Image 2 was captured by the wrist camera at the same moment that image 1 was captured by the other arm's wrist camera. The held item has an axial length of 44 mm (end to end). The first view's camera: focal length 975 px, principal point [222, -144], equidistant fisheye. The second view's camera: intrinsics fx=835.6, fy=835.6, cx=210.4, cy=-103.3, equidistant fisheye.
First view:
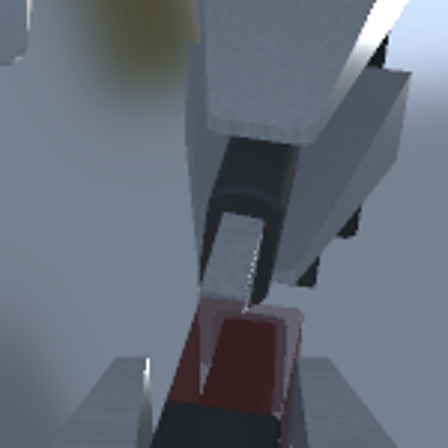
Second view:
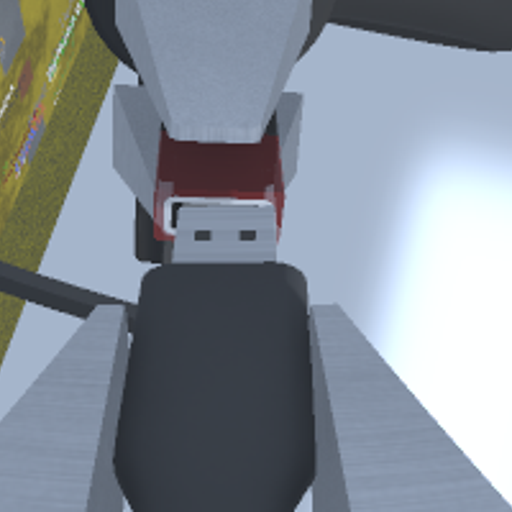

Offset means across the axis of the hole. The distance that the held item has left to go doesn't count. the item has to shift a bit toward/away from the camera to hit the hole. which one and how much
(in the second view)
away, 4 mm
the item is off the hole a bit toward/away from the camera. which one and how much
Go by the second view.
toward, 4 mm
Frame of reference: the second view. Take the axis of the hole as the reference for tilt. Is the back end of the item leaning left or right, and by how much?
Left, 2.6°
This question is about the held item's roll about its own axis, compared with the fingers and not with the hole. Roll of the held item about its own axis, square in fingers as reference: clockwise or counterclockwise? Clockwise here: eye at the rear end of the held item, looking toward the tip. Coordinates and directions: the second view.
Counterclockwise
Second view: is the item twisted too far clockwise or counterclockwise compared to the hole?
counterclockwise
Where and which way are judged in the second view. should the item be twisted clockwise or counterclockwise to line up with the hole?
clockwise
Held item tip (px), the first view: [216, 331]
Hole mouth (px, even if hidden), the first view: [249, 364]
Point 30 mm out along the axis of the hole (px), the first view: [292, 184]
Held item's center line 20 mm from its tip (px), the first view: [250, 207]
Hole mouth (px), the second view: [218, 217]
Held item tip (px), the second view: [227, 218]
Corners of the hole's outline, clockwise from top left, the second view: [171, 201], [266, 205], [263, 232], [170, 229]
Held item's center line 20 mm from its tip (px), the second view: [221, 337]
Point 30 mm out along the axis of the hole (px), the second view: [218, 397]
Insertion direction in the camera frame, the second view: [0.01, -0.34, 0.94]
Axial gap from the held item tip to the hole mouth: 5 mm
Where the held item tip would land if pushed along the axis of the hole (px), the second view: [227, 194]
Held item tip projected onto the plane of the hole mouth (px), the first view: [206, 364]
